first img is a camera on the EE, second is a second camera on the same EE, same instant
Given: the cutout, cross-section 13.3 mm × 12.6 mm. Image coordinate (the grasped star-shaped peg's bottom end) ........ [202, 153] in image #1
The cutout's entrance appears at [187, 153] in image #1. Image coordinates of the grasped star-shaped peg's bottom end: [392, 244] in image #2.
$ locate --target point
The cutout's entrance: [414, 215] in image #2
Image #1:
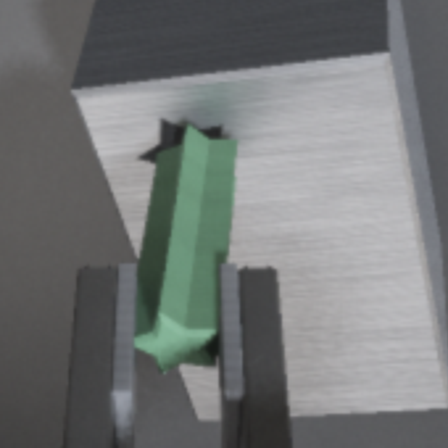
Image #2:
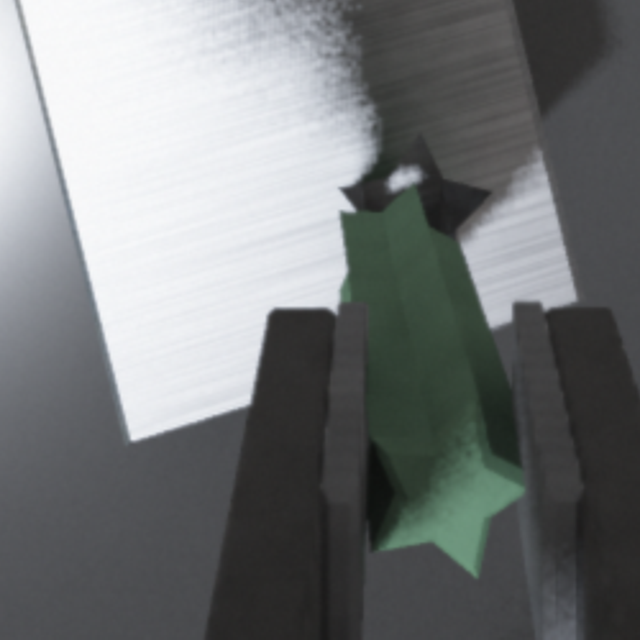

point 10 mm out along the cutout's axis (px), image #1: [179, 209]
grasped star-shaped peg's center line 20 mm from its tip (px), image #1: [185, 274]
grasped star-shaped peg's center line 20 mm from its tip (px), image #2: [425, 387]
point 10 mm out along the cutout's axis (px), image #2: [430, 274]
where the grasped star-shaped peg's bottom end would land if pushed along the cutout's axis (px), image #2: [390, 235]
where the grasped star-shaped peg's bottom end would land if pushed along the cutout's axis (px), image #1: [203, 145]

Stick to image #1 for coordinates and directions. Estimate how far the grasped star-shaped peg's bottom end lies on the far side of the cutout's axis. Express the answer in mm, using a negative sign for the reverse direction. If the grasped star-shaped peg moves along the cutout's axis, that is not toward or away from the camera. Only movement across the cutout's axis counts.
-1.8

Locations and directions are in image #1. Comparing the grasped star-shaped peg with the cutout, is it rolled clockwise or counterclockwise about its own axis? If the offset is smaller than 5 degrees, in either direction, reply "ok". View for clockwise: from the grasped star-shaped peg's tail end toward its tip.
clockwise

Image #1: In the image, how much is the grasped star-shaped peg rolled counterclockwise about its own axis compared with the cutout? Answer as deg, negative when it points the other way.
-14

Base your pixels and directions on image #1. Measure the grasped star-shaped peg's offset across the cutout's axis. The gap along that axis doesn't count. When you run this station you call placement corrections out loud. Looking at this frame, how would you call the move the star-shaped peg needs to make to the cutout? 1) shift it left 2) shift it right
1

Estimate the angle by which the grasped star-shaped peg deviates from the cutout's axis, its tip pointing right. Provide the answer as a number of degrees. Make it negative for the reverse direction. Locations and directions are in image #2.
0
